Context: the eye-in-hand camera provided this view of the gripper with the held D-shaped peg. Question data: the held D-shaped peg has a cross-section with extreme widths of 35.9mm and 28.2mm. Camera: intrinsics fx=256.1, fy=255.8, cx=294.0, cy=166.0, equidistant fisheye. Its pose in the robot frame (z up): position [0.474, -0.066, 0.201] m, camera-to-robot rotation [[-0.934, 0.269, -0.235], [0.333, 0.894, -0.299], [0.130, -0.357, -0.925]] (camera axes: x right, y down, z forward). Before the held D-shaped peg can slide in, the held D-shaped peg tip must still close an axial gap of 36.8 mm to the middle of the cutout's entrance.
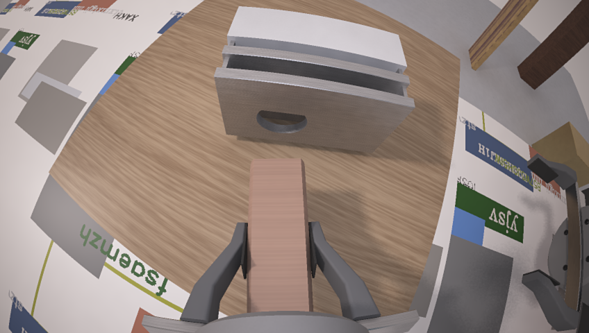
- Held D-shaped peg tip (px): (277, 166)
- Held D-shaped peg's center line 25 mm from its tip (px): (277, 201)
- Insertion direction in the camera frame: [0.07, -0.93, 0.37]
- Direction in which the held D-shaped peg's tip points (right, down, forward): [-0.04, -0.86, 0.50]
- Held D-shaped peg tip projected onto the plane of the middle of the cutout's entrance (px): (282, 119)
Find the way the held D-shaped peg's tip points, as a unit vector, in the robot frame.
[-0.32, -0.94, -0.16]
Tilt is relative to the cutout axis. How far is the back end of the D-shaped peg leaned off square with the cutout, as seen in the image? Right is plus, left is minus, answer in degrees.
5°
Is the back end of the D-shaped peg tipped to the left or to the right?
right
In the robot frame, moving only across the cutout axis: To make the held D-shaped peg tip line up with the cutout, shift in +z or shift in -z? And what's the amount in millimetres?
1.9 mm -z
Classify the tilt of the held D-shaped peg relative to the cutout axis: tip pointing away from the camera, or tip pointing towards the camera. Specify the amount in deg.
9° away
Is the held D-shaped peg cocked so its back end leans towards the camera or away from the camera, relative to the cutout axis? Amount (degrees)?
9° towards
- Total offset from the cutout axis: 2.0 mm
